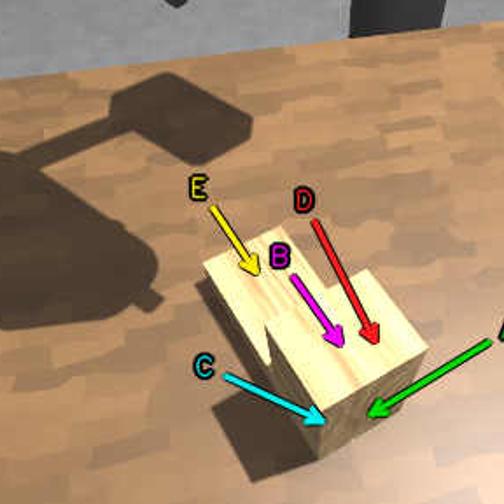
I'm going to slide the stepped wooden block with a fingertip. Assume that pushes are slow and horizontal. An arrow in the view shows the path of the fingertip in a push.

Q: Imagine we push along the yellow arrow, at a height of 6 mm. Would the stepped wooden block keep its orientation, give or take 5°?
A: Yes.
